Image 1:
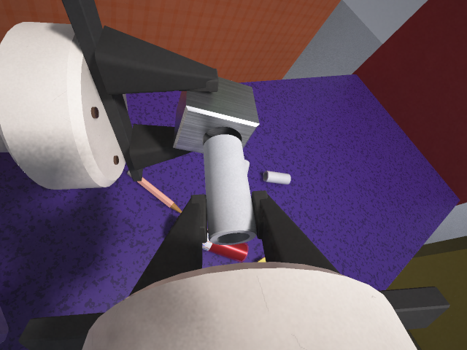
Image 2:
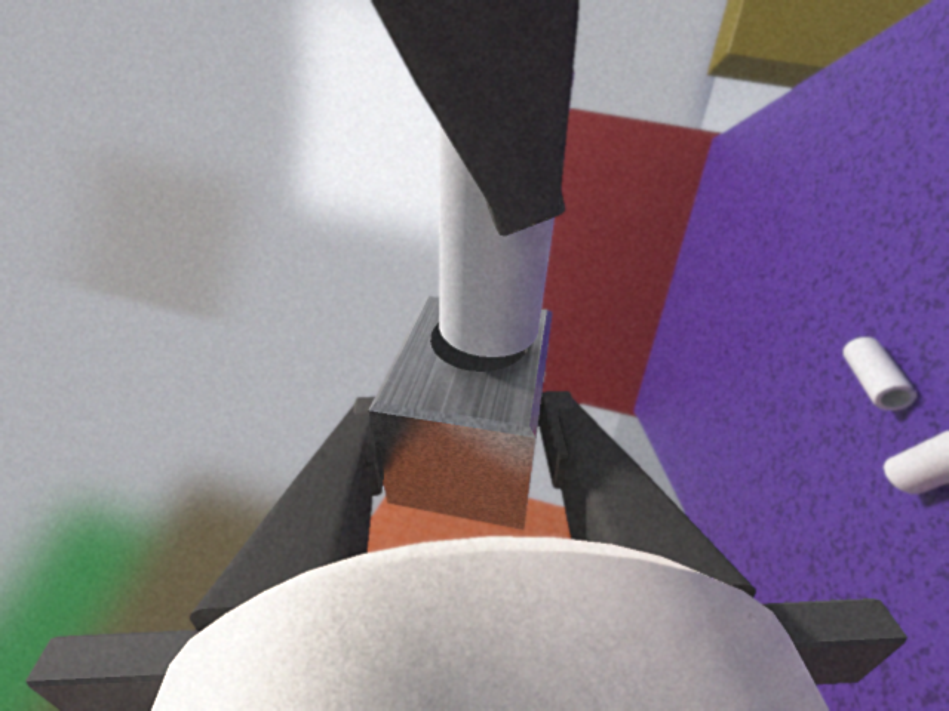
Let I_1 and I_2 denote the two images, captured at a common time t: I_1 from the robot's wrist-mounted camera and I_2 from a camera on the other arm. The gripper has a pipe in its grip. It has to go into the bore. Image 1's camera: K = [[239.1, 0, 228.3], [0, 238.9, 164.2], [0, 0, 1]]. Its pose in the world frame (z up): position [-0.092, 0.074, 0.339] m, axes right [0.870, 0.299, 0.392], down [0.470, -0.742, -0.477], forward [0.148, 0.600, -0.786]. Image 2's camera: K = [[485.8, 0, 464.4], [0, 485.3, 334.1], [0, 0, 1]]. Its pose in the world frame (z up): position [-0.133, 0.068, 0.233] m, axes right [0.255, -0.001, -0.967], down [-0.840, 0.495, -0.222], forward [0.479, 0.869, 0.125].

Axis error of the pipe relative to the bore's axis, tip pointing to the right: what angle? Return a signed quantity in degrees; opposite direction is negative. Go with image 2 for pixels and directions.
-2
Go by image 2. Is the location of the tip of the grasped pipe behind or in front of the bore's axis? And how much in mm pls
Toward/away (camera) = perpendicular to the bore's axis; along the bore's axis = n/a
behind, 0.4 mm
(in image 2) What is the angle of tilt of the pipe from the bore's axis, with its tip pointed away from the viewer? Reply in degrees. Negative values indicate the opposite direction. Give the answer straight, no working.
-3
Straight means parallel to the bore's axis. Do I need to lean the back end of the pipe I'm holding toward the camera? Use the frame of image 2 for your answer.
Yes.
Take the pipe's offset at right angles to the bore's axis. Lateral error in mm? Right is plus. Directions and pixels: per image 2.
1.8 mm
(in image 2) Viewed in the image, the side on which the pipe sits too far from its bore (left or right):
Right
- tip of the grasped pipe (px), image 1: (222, 147)
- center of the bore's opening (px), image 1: (222, 140)
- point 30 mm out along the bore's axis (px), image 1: (225, 189)
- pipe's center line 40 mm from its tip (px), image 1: (230, 217)
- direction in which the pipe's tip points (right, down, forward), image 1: [-0.11, -0.83, 0.55]
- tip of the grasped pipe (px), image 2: (488, 325)
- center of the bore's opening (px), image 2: (480, 337)
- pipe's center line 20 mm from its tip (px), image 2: (494, 239)
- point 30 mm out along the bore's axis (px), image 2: (481, 205)
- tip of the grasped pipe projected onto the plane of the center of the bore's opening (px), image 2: (488, 336)
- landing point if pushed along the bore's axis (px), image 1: (222, 143)
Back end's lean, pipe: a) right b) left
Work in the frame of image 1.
a
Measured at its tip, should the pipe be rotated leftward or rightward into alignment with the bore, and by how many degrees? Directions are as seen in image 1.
Rightward, 2°
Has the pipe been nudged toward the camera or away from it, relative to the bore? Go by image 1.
Away from it
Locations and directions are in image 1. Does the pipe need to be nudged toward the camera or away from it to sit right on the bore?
Toward it
